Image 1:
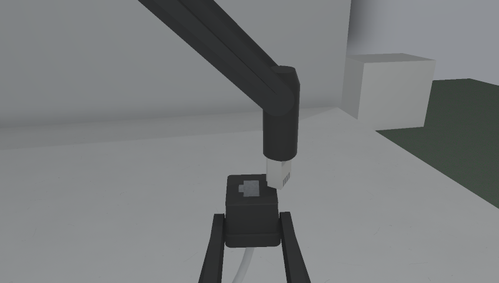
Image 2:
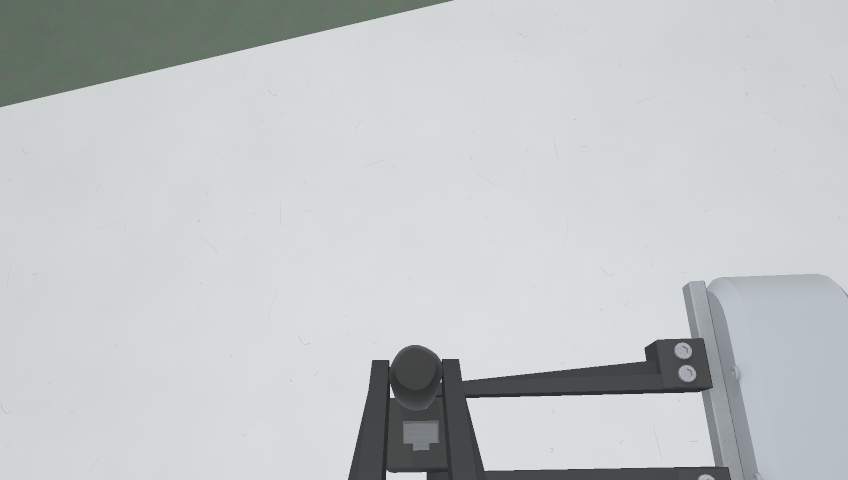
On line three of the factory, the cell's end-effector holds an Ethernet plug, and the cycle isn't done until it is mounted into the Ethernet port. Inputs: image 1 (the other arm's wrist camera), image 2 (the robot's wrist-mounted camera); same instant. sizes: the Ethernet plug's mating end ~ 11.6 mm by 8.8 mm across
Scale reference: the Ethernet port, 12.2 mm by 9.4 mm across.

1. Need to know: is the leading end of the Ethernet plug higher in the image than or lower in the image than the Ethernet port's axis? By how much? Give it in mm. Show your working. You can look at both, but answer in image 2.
Leading end at (416, 391), Ethernet port at (421, 431)
Gap along the axis ≈ 2.1 mm
Pushed straight in, it lands at (416, 392)
Its miss has a component of 39.3 px up in the image
Scale that way ≈ 3.04 px/mm
Offset = 39.3 / 3.04 = 12.9 mm
Answer: 12.9 mm higher

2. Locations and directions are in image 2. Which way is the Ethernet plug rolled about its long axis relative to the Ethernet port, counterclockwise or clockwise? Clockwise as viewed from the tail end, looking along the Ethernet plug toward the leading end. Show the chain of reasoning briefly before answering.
Across its leading end, its midline runs from (401, 383) to (431, 400)
Matched to the Ethernet port, that would run from (399, 392) to (432, 391)
So it's rolled about 29° clockwise
Answer: clockwise
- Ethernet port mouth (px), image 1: (251, 188)
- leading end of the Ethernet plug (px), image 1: (279, 181)
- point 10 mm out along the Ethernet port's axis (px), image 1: (250, 169)
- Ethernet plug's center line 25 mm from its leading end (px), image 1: (280, 132)
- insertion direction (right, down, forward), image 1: [0.03, 0.88, 0.47]
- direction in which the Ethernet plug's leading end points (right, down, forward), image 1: [0.03, 0.88, 0.47]
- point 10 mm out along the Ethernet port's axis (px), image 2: (421, 430)
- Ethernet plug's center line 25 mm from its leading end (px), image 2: (415, 382)
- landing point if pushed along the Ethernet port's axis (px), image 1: (279, 185)
